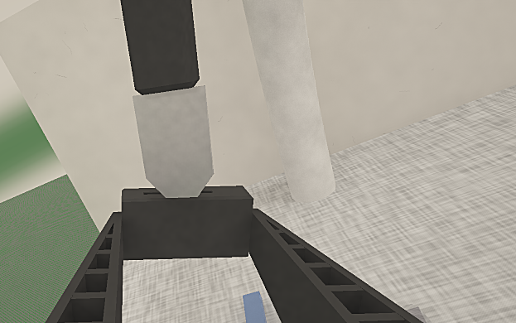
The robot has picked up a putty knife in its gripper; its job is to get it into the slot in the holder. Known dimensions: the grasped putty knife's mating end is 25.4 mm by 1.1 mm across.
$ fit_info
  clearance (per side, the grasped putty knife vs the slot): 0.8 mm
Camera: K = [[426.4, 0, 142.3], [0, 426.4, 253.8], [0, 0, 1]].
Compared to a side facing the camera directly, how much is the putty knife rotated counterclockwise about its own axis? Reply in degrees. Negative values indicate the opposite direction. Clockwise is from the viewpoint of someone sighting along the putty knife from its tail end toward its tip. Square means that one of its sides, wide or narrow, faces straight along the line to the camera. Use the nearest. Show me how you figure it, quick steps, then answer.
Across its tip, its midline runs from x=166, y=197 to x=197, y=196
Square to the camera, that would run from x=165, y=199 to x=198, y=194
So it's rolled about 20° clockwise
Answer: -20

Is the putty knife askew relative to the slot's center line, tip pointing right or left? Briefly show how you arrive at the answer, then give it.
Tip at x=181, y=197
50 mm back along its center line: x=161, y=47
If it were straight, that would be at x=184, y=45
The difference has a component of 23.1 px left
At about 3.15 px/mm, that's 23.1 / 3.15 = 7.3 mm
Its tail end leans asin(7.3 / 50) = 8° that way, so its tip points right
Answer: right

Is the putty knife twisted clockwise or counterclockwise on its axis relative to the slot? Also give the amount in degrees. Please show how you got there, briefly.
Across its tip, its midline runs from x=166, y=197 to x=197, y=196
Matched to the slot, that would run from x=165, y=200 to x=198, y=194
So it's rolled about 24° clockwise
Answer: clockwise, 24 degrees

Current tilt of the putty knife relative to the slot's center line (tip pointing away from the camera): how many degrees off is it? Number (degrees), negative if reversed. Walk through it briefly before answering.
If it were straight, the putty knife would be seen about 72° from end-on
It's seen about 73° from end-on
Its tail end leans 73 - 72 = 1° farther from the camera, so its tip points closer to the camera
Answer: -1

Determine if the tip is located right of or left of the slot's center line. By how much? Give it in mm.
right, 1.5 mm

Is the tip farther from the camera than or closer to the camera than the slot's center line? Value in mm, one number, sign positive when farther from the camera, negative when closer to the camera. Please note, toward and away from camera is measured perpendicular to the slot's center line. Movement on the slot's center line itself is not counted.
-13.9
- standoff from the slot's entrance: 2.4 mm
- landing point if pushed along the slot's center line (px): x=181, y=203
